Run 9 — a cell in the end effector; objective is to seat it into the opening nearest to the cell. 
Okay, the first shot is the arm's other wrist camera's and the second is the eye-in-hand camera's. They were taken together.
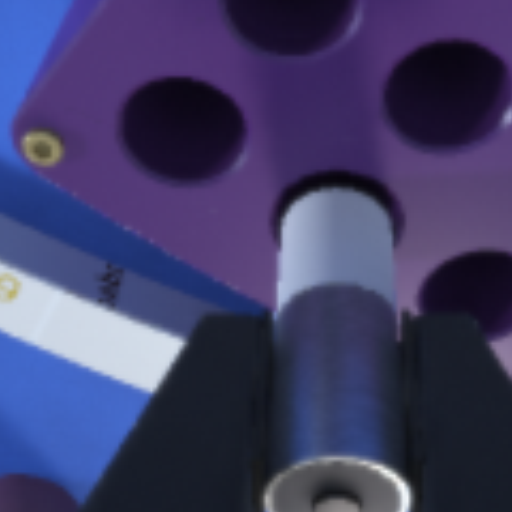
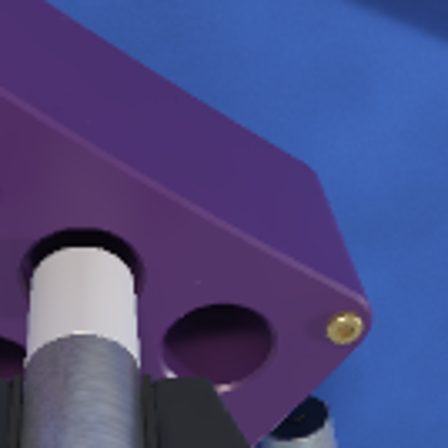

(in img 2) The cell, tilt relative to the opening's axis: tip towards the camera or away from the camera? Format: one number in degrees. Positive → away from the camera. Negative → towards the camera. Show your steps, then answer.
If it were straight, the cell would be seen about 35° from end-on
It's seen about 35° from end-on
Its tail end leans 35 - 35 = 0°
Answer: 0
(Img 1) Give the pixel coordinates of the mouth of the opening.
[337, 222]
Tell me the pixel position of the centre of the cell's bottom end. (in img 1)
[336, 229]
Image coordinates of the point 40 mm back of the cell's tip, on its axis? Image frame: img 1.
[336, 436]
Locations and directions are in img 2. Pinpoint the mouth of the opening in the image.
[81, 277]
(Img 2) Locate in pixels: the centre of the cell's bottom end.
[82, 285]
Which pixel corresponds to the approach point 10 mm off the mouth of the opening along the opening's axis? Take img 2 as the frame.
[81, 318]
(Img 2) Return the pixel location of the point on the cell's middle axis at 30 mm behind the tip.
[82, 422]
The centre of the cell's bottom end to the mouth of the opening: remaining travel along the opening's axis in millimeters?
1.8 mm
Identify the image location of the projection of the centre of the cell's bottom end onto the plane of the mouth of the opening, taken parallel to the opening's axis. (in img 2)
[82, 278]
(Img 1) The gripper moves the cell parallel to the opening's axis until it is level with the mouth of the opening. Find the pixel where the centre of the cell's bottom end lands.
[336, 222]
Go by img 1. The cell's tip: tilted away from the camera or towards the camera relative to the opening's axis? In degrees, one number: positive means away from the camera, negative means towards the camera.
0
